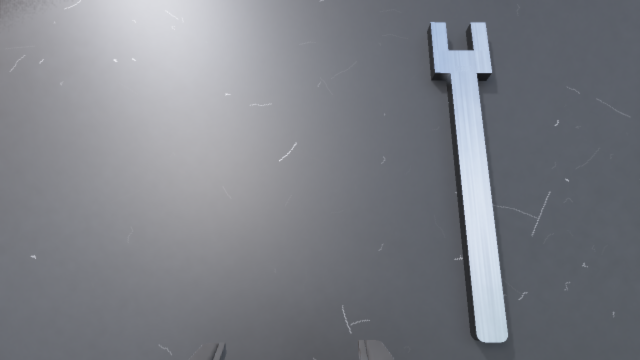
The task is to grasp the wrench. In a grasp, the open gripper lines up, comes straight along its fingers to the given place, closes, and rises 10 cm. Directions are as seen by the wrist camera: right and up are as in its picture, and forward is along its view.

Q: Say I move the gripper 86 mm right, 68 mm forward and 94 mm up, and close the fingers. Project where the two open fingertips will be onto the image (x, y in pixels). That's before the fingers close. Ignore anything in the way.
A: [421, 115] and [511, 113]

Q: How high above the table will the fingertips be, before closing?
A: 5 mm

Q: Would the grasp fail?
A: No.
